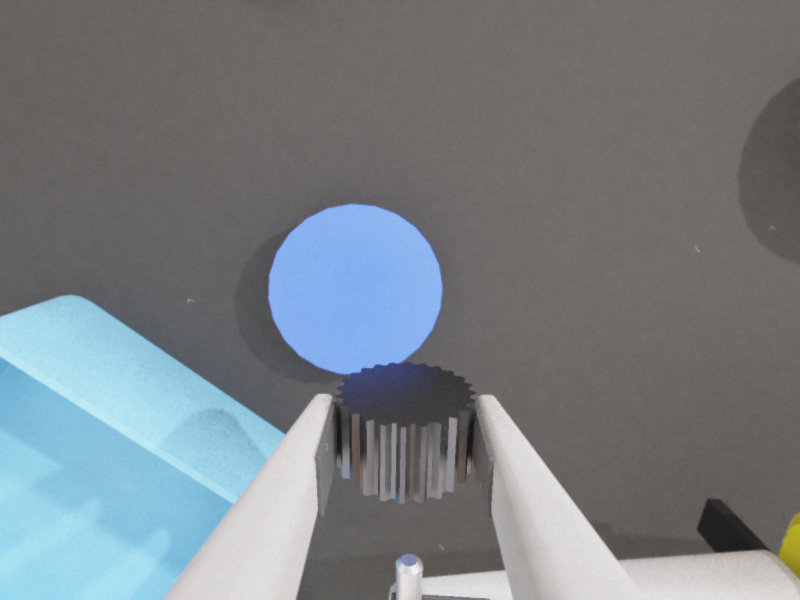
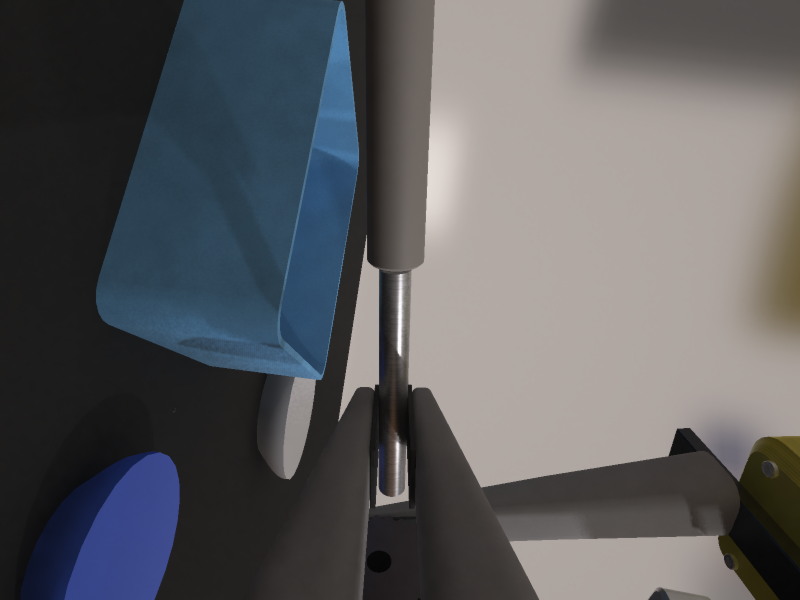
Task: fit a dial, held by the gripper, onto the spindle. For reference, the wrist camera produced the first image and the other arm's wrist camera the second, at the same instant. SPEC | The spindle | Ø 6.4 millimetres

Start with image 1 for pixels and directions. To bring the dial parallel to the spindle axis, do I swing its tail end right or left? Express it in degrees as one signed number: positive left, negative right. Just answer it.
1
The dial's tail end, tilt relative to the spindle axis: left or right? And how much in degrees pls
right, 1°
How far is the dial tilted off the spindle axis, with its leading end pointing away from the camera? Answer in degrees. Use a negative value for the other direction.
0
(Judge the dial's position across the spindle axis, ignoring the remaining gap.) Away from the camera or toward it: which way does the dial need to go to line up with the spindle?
toward
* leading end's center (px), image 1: (404, 458)
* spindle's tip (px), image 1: (409, 560)
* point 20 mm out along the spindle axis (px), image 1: (409, 489)
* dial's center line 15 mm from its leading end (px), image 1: (405, 399)
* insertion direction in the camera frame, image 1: [0.00, 0.96, 0.28]
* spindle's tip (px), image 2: (391, 490)
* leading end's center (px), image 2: (379, 561)
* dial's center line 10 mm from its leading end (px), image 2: (378, 587)
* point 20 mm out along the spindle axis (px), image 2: (390, 549)
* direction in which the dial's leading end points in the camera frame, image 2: [0.02, -0.92, -0.39]
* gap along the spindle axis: 26.0 mm
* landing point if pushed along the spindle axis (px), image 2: (379, 487)
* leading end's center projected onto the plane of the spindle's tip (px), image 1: (403, 550)
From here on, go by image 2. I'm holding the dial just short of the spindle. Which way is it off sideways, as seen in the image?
Left.
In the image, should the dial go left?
No
